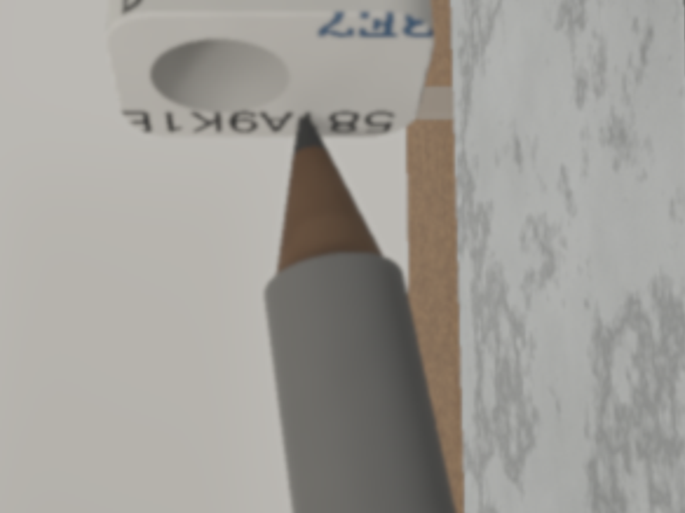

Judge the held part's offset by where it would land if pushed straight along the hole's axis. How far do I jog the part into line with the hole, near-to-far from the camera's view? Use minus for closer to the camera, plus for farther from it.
-8.6 mm

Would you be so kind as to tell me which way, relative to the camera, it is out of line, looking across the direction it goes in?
Away from the camera

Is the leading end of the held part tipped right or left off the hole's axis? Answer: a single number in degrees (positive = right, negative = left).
-7.2

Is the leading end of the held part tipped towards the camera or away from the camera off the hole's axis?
Away

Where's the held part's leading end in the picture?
(304, 118)

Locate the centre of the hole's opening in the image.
(219, 77)

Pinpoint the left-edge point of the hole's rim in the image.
(150, 77)

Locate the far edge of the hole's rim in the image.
(222, 112)

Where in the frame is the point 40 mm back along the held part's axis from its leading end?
(365, 469)

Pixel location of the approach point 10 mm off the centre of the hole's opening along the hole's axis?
(217, 158)

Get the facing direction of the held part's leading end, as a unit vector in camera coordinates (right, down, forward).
[-0.13, -0.79, 0.61]

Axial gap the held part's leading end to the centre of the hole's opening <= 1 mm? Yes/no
Yes

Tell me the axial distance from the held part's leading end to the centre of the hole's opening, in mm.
0.3 mm

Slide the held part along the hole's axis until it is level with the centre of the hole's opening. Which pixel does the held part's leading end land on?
(304, 117)
